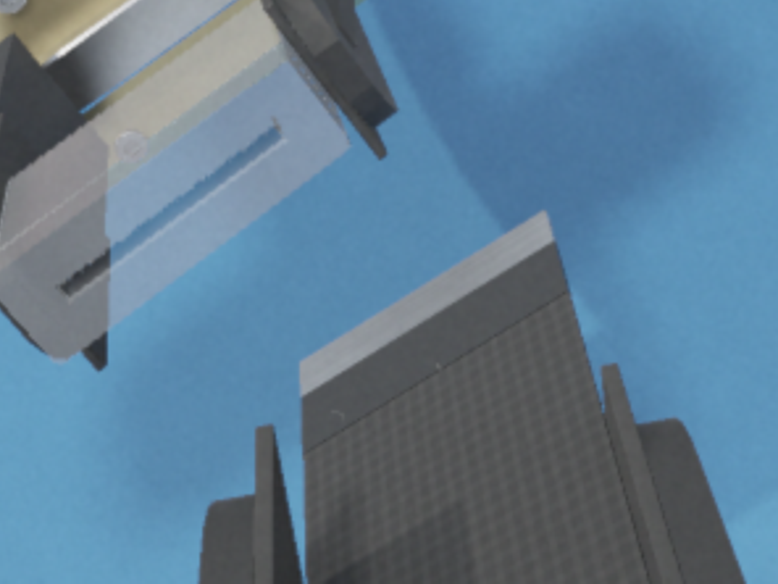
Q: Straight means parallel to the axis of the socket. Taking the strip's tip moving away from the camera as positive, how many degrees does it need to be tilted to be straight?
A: 11°

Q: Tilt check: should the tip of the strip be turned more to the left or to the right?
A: left

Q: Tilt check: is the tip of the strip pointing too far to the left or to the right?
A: right

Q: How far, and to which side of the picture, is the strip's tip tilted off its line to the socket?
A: 8° to the right

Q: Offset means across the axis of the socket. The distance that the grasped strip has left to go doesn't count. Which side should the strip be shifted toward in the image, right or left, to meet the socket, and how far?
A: Left, 19.4 mm
